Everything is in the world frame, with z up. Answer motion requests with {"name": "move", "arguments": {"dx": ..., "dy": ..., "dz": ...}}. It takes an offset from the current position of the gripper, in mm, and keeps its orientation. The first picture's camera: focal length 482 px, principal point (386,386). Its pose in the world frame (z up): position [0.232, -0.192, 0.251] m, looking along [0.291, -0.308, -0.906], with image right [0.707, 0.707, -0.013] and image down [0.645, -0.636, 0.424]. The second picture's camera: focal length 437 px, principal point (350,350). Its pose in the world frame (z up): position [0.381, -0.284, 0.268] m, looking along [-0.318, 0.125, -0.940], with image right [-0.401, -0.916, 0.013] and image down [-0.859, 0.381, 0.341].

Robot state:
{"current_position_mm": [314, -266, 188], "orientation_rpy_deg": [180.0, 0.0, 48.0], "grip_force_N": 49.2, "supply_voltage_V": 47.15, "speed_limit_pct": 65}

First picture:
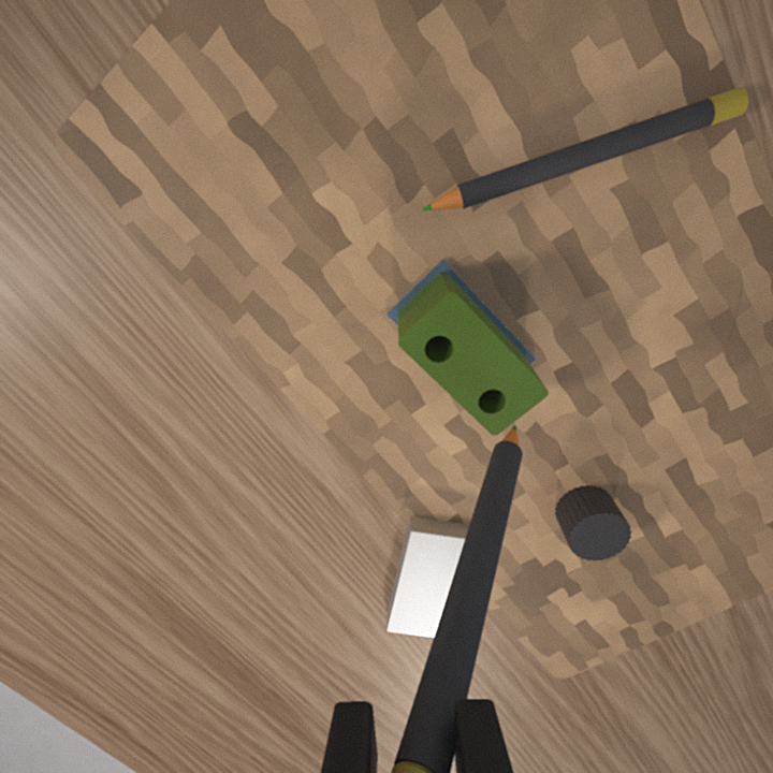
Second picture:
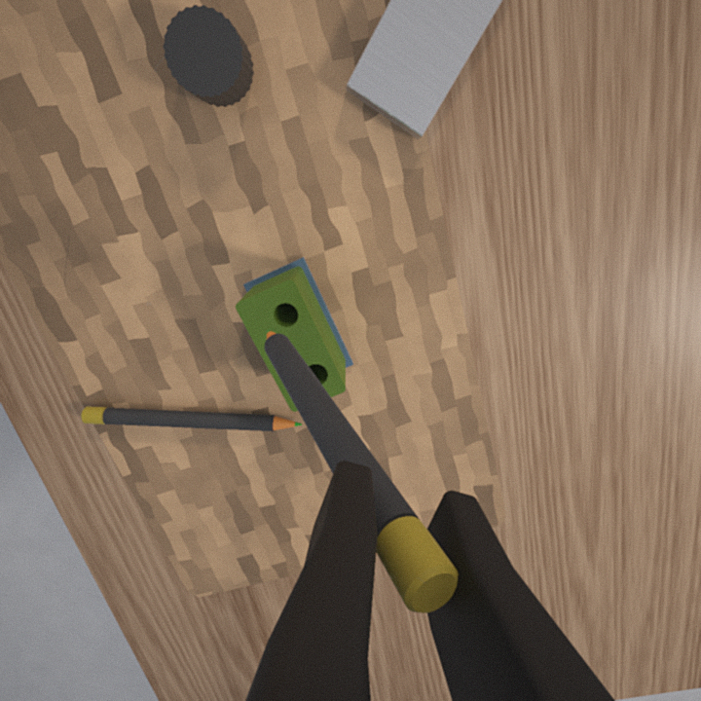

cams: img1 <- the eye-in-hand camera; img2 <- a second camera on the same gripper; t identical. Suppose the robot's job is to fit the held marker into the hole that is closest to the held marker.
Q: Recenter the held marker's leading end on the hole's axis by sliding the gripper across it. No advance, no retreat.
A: {"name": "move", "arguments": {"dx": -2, "dy": -5, "dz": 0}}
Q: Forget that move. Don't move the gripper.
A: {"name": "move", "arguments": {"dx": 0, "dy": 0, "dz": 0}}
